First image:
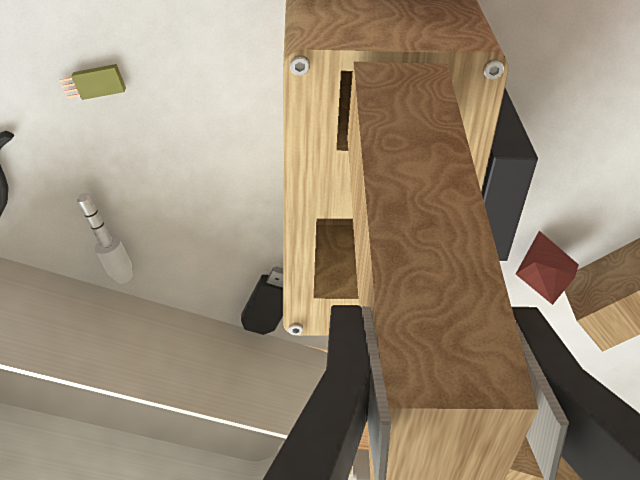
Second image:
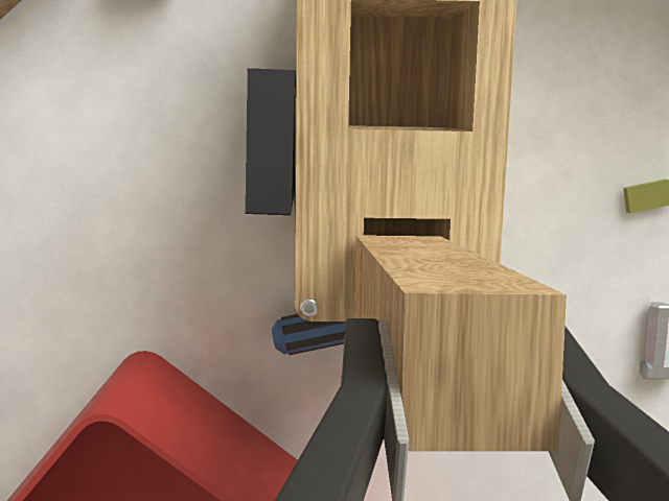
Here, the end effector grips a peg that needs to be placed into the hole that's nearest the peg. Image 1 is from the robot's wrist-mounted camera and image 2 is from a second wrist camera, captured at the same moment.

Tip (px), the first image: (395,102)
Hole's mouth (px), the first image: (383,113)
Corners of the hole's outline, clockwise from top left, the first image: (340,70), (434,72), (422,152), (336,150)
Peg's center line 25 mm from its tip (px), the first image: (402,148)
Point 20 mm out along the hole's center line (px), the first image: (389,144)
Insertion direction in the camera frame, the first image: [-0.02, -0.64, 0.76]
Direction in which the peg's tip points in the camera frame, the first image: [-0.01, -0.71, 0.70]
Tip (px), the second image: (397,277)
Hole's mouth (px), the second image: (405,260)
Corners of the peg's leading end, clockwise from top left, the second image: (356,235), (440,236), (437,319), (354,319)
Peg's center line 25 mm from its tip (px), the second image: (407,288)
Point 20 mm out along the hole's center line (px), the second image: (413,273)
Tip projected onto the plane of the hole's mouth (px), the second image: (396,276)
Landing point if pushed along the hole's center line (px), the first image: (394,98)

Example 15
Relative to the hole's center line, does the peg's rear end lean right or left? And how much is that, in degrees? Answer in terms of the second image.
0°

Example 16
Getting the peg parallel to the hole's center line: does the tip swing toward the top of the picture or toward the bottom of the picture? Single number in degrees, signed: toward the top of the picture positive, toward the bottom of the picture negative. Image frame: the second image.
5

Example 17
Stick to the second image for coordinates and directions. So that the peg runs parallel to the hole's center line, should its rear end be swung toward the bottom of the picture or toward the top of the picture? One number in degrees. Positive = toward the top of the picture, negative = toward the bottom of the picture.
-5

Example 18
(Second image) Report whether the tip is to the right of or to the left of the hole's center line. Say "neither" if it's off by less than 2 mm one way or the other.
Left

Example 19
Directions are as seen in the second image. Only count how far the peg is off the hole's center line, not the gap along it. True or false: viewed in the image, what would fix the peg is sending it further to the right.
True

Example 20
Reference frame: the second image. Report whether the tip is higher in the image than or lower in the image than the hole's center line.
Lower

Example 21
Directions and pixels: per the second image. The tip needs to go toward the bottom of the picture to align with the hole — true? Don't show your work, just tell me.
No

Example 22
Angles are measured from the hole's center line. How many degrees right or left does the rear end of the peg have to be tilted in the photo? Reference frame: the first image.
2° right.

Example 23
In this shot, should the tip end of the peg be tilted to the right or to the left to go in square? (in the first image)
It should be tilted to the left.
